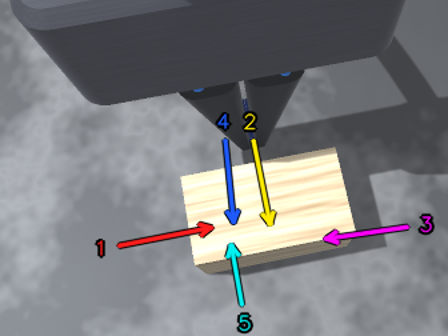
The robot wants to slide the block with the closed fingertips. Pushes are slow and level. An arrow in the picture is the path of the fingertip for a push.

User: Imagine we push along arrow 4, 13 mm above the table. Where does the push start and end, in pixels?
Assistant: From (225, 140) to (233, 222)

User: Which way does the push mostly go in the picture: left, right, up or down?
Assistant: down

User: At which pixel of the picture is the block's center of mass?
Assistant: (268, 213)

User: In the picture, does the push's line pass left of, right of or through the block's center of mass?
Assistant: Left of it

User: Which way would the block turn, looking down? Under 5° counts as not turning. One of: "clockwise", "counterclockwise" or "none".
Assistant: counterclockwise
